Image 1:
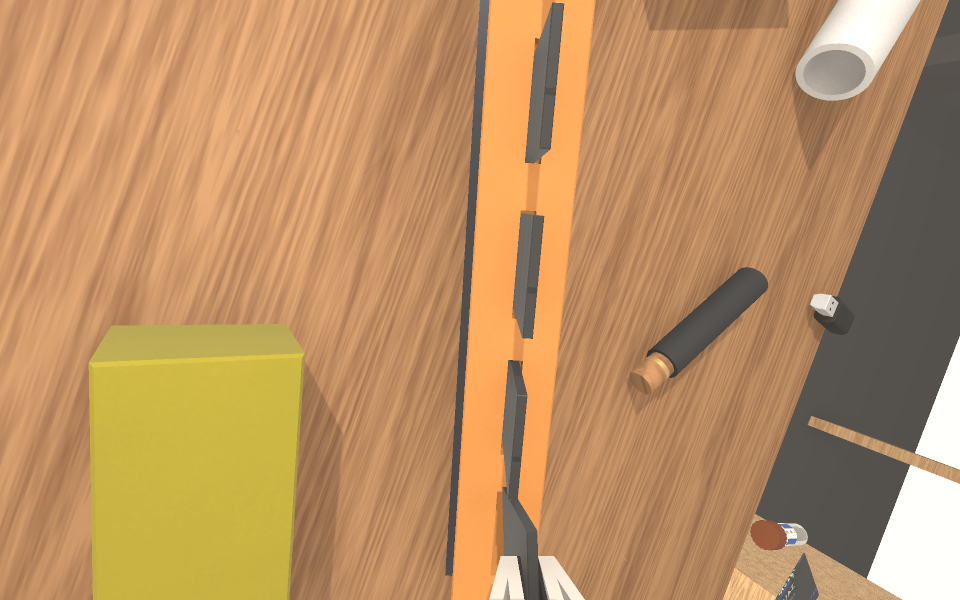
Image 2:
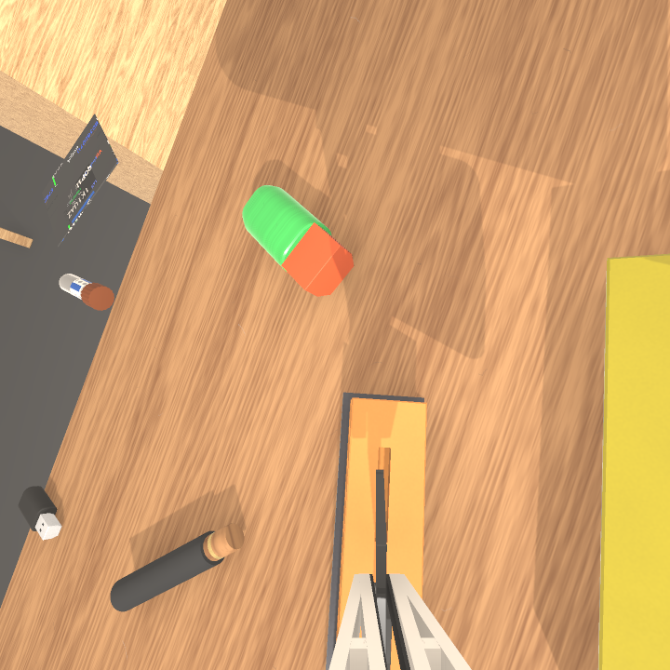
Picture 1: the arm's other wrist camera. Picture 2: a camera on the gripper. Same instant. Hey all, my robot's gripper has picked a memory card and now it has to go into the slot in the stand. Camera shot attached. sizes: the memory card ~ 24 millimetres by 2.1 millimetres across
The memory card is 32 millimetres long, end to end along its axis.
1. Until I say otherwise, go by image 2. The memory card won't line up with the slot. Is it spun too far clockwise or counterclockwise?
It's spun 4° too far counterclockwise.
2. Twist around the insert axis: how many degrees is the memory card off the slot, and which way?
4°, counterclockwise
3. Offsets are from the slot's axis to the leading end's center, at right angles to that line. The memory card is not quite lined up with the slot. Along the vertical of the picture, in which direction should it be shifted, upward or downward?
Upward
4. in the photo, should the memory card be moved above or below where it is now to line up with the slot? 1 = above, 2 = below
1
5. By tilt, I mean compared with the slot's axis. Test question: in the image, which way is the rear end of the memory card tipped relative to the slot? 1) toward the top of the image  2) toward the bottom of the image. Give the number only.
2
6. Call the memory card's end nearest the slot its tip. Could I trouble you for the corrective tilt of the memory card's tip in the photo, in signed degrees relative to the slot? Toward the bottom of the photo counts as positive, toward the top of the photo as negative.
+20°
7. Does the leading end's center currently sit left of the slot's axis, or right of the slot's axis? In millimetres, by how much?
Left, 1.5 mm
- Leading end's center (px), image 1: (507, 536)
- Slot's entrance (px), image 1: (500, 534)
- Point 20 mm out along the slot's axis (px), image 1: (504, 598)
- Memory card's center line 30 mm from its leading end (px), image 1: (531, 595)
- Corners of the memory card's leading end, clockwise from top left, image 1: (502, 486), (510, 486), (512, 587), (504, 587)
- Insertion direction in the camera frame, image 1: [0.00, -0.20, 0.98]
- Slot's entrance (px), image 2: (382, 493)
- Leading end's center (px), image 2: (379, 510)
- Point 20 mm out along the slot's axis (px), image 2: (392, 507)
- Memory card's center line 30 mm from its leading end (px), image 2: (381, 593)
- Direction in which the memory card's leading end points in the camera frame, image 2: [0.09, -0.15, 0.98]
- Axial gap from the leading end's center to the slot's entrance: 5.0 mm
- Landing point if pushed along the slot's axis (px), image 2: (377, 507)
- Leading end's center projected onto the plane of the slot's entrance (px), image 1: (506, 522)
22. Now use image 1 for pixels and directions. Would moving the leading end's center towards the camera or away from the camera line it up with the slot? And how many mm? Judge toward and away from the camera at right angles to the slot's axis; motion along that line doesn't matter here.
Away, 3.5 mm
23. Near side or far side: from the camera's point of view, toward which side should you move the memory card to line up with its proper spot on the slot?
Far side
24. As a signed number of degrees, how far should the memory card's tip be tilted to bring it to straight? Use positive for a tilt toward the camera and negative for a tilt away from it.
+19°
